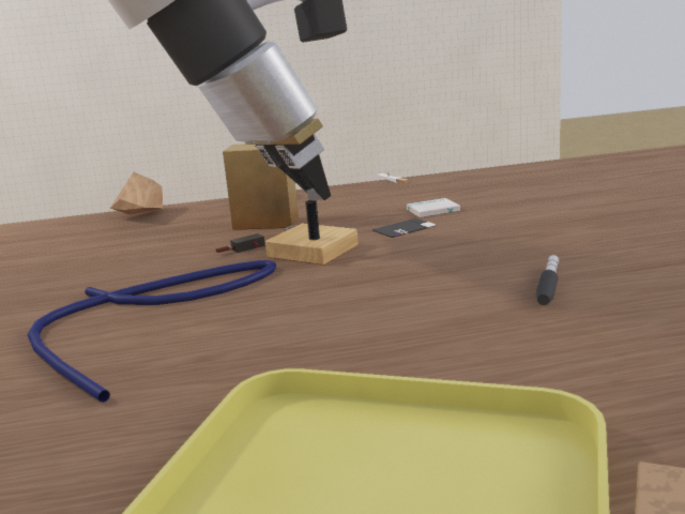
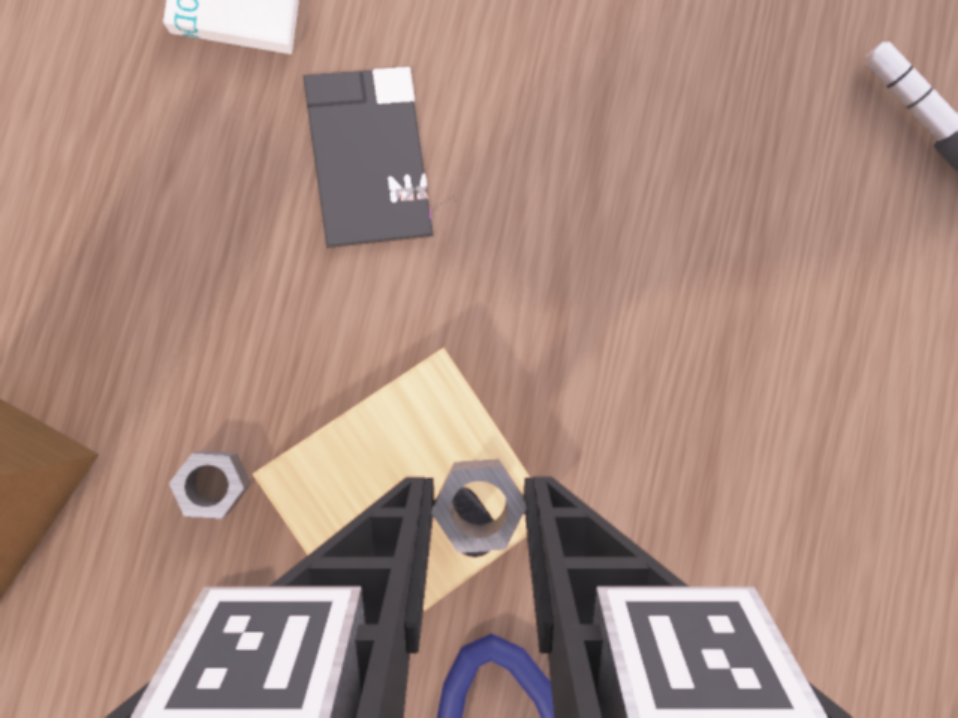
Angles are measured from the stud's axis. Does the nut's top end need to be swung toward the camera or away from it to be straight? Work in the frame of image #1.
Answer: The top end needs to be swung toward the camera.
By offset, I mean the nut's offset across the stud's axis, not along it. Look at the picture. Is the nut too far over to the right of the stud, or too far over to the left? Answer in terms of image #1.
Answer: right
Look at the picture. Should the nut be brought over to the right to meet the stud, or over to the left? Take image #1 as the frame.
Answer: left
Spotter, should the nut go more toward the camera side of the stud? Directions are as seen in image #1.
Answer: Yes
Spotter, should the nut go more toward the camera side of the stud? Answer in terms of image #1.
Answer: Yes
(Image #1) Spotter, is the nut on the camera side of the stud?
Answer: No
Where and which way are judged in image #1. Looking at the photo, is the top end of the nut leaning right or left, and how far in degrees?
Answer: Left, 7°
